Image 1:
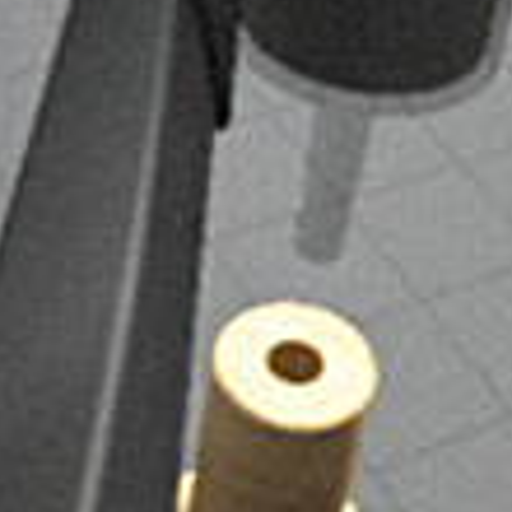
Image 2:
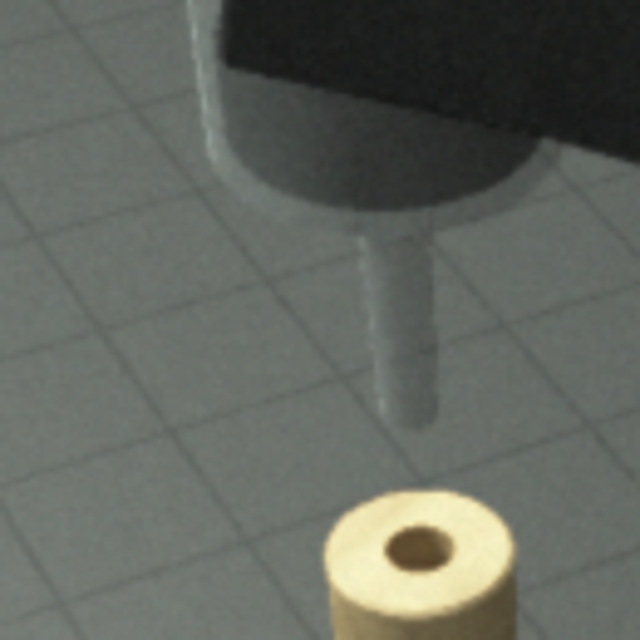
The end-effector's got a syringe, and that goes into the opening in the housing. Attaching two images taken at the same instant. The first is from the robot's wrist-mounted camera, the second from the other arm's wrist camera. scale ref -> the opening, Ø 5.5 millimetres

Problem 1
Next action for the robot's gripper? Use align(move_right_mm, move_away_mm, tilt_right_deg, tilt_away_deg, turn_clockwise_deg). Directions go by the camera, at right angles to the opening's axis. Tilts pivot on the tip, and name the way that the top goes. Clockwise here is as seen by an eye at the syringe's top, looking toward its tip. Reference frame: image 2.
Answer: align(0.1, -0.1, 0, 0, 0)
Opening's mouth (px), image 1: (295, 362)
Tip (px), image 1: (318, 247)
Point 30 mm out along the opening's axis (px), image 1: (350, 80)
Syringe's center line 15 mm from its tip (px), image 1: (347, 102)
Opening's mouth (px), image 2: (420, 549)
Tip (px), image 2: (409, 413)
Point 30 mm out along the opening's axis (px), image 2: (395, 203)
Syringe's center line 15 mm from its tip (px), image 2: (395, 233)
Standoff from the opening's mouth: 12.6 mm
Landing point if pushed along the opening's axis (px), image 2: (418, 548)
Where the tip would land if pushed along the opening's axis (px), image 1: (296, 361)
